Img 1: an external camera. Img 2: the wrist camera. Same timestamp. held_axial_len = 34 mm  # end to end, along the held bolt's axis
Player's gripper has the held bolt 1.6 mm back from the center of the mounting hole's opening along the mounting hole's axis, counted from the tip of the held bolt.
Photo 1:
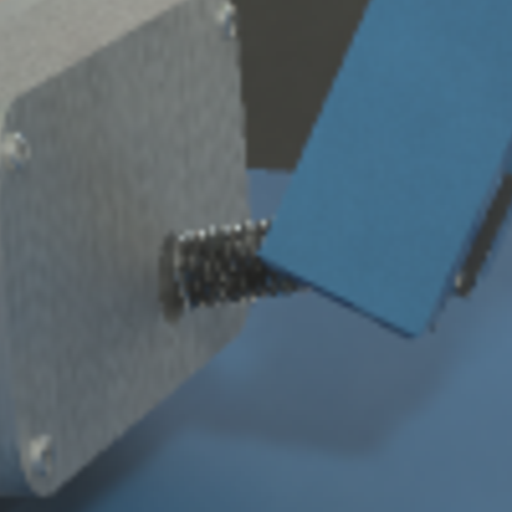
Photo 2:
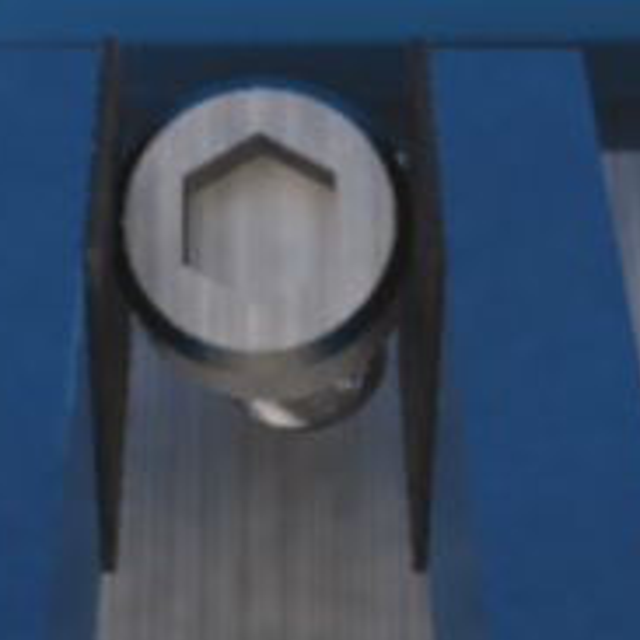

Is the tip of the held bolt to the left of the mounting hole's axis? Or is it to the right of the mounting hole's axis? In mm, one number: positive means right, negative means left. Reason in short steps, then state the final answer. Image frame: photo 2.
Tip at (293, 352), mounting hole at (300, 346)
Gap along the axis ≈ 1.6 mm
Pushed straight in, it lands at (293, 360)
Its miss has a component of 7.6 px left
Scale that way ≈ 15.49 px/mm
Offset = 7.6 / 15.49 = 0.5 mm
Answer: -0.5

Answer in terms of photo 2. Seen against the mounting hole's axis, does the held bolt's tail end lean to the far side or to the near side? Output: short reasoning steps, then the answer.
If it were straight, the held bolt would be seen about 19° from end-on
It's seen about 12° from end-on
Its tail end leans 19 - 12 = 7° to the near side, so its tip points to the far side
Answer: near side

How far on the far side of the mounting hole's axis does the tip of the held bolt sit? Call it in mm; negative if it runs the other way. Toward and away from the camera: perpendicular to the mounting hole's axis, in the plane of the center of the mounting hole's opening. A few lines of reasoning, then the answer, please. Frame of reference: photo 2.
Photo 2: tip at (293, 352), mounting hole at (300, 346)
Photo 1: tip at (185, 271), mounting hole at (172, 279)
Let g be the gap along the axis, d the offset away from photo 2's camera, and s the offset to the right in photo 2
s ≈ -0.5 mm
In photo 2 it looks -0.4 mm out along the axis: 0.32 g + 0.95 d = -0.4
In photo 1 it looks 1.6 mm out along the axis: 0.95 g + 0.07 d - 0.3 s = 1.6
Solving: g = 1.6 mm, d = -1.0 mm
Answer: -1.0

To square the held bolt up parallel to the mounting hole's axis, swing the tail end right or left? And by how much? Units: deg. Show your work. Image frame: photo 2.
Tip at (293, 352)
30 mm back along its center line: (264, 237)
If it were straight, that would be at (289, 166)
The difference has a component of 26.5 px left
At about 19.27 px/mm, that's 26.5 / 19.27 = 1.4 mm
Its tail end leans asin(1.4 / 30) = 3° that way, so its tip points right
Answer: right, 3°
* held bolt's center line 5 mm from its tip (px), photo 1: (223, 265)
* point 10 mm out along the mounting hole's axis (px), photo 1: (249, 278)
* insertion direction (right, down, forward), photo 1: [-0.97, 0.01, 0.25]
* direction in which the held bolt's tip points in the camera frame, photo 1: [-0.96, 0.14, 0.24]
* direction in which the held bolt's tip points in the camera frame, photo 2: [0.06, 0.33, 0.94]
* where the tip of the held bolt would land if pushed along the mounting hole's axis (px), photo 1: (172, 271)
